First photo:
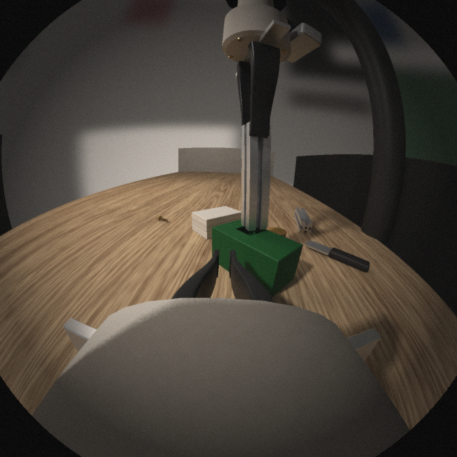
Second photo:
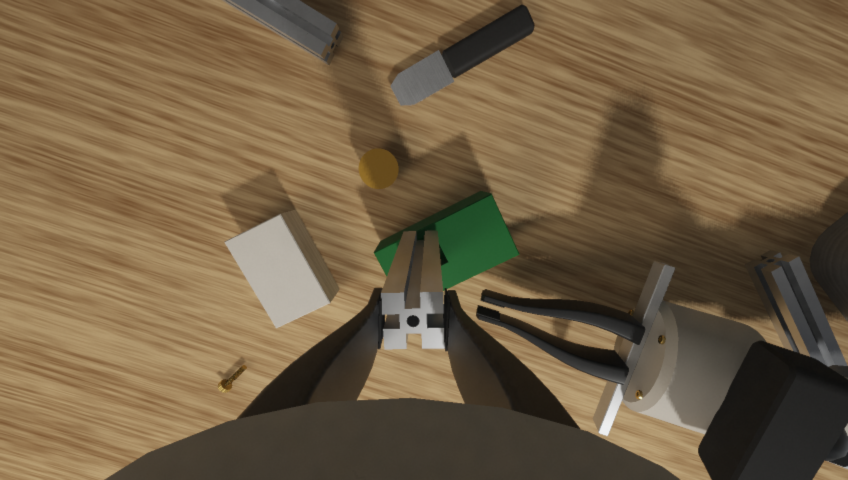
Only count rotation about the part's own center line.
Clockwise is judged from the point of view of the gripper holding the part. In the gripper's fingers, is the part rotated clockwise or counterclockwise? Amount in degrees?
4.2° counterclockwise
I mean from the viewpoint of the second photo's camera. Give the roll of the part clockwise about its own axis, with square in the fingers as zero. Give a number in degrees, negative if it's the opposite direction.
-4.2
